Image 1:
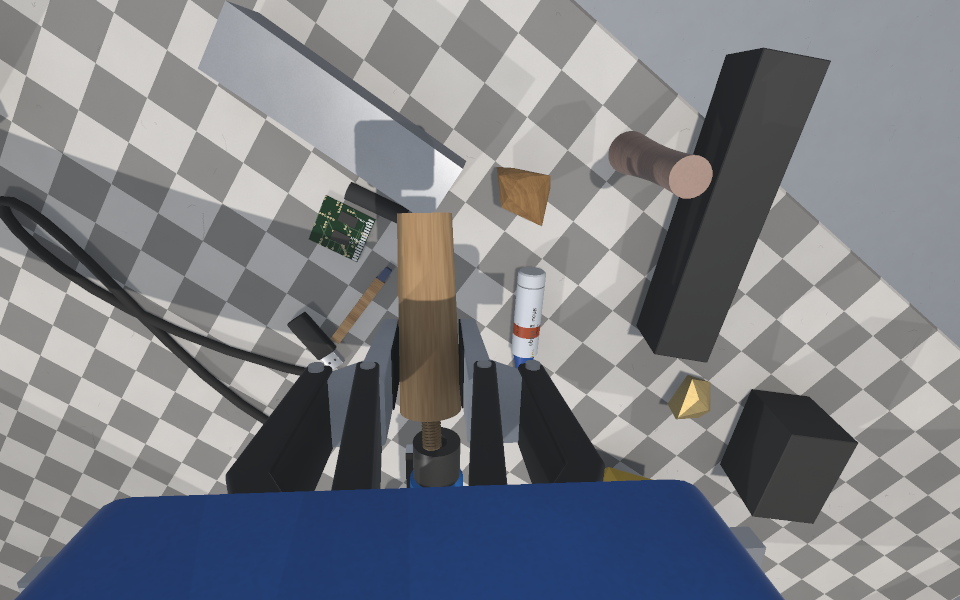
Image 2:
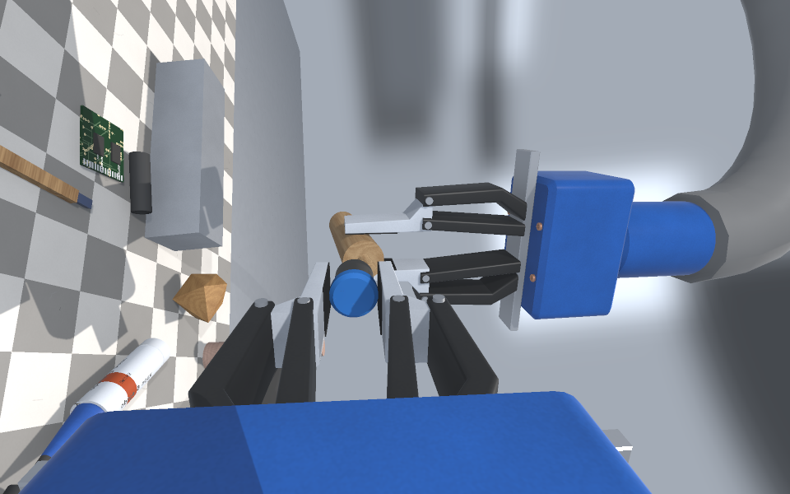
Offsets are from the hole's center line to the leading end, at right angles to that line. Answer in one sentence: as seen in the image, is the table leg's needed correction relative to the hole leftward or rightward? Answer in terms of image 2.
Its needed correction is leftward.
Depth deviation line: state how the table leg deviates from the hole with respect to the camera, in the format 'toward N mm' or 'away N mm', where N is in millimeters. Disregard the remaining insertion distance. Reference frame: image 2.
toward 1.8 mm
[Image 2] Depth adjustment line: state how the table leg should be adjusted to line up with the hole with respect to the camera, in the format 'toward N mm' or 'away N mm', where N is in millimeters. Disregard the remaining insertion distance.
away 1.8 mm
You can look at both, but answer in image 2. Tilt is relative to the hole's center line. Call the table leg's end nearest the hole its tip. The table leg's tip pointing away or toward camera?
away
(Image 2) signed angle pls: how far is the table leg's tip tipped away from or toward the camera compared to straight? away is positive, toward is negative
+2°
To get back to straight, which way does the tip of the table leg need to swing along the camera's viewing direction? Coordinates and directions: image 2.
Toward the camera
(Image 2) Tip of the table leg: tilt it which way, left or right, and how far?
11° to the left
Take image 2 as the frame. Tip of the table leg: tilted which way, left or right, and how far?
11° to the right
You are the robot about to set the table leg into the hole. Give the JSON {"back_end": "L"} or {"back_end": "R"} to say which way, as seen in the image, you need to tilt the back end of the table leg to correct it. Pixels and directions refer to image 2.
{"back_end": "R"}
